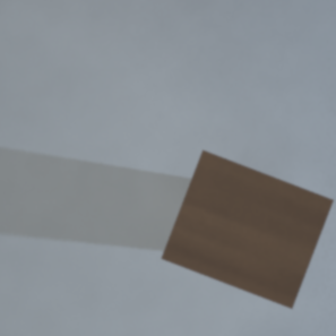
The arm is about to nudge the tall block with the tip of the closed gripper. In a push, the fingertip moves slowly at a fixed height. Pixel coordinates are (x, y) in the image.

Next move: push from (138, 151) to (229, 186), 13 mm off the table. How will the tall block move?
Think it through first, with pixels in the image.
In the image, it goes mostly right.
The center of mass is at (244, 224).
The push's line passes above the center of mass.
Pushing right, above the center of mass, turns it clockwise.
Answer: It slides, and turns clockwise by about 55° (seen from above).
